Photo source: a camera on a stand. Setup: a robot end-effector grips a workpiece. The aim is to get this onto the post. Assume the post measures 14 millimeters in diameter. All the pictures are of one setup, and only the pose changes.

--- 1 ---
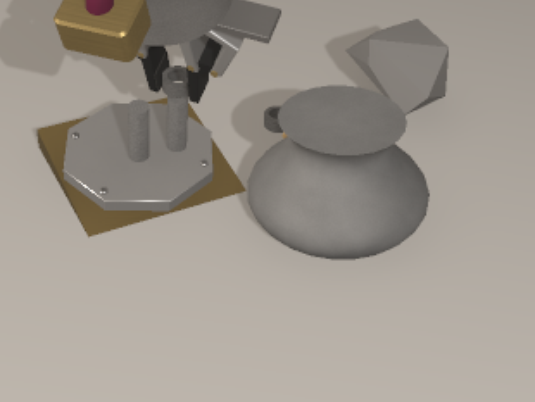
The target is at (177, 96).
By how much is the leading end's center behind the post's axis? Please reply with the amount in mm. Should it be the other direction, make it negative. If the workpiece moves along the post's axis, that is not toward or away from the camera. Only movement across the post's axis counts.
0.0
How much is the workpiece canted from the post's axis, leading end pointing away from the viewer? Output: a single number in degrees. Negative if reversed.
0
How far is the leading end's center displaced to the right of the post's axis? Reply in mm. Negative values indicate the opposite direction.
0.0
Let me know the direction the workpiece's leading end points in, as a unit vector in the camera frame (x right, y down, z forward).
[-0.08, 0.76, 0.64]

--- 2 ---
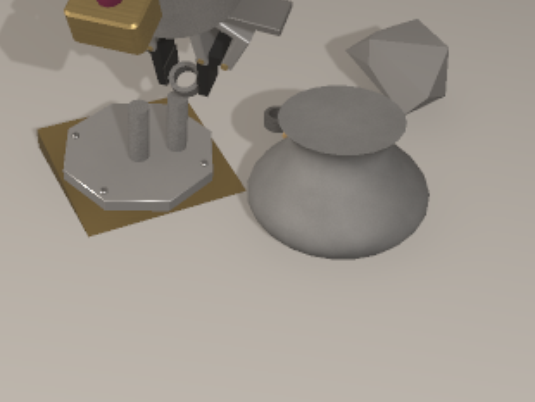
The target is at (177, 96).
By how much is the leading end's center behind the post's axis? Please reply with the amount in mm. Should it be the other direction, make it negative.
-2.0
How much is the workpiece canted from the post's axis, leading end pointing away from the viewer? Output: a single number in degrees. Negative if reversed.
31
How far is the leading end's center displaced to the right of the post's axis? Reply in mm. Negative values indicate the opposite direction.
6.0
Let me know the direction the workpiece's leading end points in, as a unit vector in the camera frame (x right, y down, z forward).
[0.09, 0.32, 0.94]

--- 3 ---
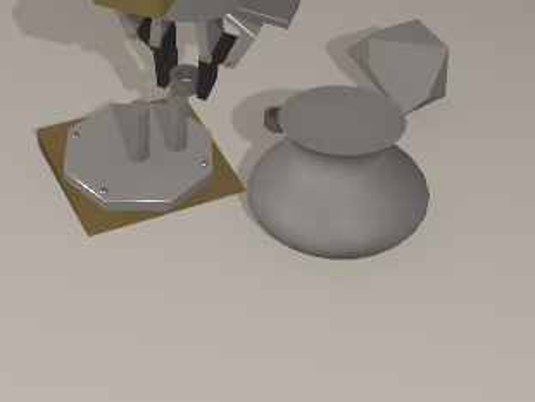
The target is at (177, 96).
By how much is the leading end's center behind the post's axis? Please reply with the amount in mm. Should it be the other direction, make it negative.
1.0
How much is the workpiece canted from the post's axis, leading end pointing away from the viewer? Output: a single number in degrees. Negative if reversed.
0
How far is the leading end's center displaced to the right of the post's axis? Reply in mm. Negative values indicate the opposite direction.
5.0
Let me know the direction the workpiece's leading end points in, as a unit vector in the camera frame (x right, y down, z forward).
[-0.08, 0.76, 0.64]

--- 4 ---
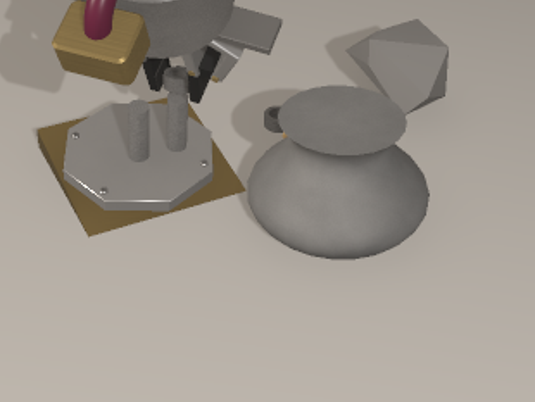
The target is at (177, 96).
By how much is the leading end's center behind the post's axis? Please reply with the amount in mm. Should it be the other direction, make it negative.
-2.9
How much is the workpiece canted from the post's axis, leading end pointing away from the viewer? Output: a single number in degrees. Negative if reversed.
-13
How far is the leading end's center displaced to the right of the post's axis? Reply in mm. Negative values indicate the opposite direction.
0.9
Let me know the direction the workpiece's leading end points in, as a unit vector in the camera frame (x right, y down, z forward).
[-0.08, 0.89, 0.44]

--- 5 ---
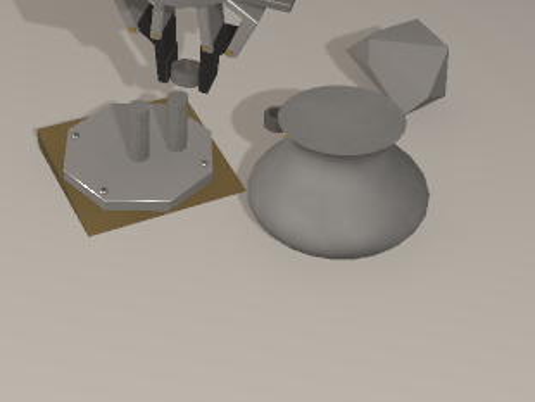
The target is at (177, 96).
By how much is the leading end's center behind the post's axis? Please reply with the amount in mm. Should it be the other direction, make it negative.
2.8
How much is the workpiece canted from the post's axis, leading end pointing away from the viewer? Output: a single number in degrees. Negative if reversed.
-10
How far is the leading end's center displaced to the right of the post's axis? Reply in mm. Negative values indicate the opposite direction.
5.4
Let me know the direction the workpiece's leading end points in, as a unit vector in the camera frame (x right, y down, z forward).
[-0.14, 0.86, 0.49]

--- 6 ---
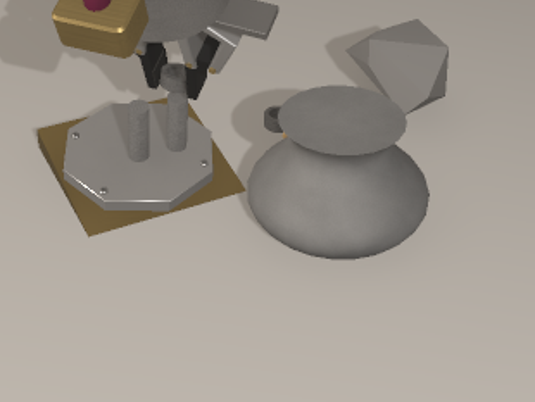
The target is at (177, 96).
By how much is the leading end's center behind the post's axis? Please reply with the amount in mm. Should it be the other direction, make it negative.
1.5
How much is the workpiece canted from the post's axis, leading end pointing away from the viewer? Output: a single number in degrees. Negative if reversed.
-7
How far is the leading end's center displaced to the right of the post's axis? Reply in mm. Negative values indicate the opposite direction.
-1.5
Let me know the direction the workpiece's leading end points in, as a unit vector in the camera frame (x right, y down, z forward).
[-0.18, 0.83, 0.54]

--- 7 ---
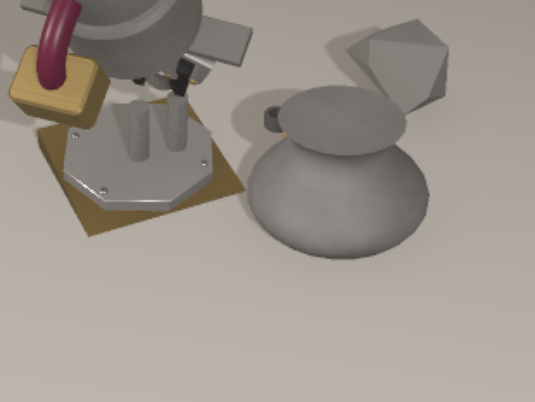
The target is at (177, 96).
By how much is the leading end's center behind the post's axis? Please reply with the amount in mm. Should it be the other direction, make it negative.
-4.0
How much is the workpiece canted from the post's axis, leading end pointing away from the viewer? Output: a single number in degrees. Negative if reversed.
3
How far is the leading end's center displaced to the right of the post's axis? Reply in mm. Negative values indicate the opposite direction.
-10.8
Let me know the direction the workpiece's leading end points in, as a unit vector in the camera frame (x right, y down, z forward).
[-0.25, 0.71, 0.66]

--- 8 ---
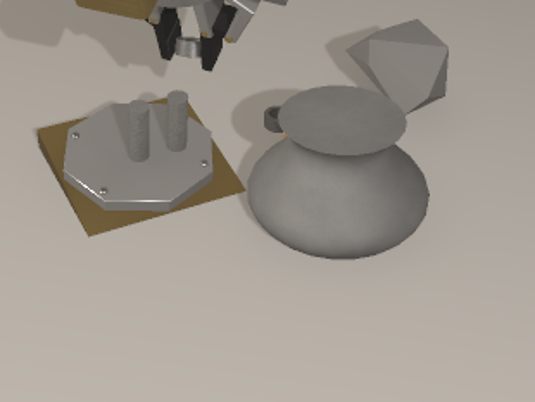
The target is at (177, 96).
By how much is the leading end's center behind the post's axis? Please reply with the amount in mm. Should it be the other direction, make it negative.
0.9
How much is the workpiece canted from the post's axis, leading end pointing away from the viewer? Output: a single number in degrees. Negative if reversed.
-28
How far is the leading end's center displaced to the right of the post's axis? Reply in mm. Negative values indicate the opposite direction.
7.8
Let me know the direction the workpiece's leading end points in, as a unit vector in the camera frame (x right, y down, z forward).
[-0.10, 0.98, 0.20]
